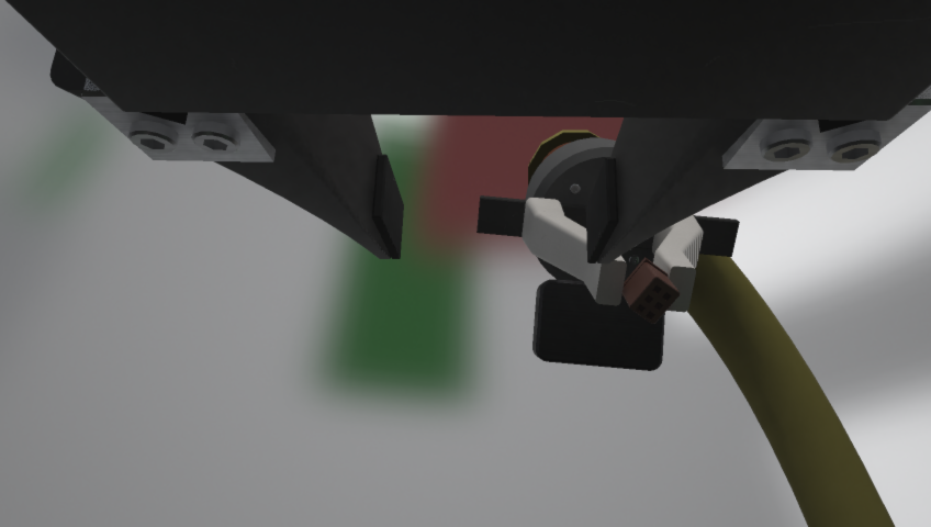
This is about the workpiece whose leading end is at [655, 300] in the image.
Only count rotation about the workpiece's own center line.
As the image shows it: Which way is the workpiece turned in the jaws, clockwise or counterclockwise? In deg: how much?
Clockwise, 30°
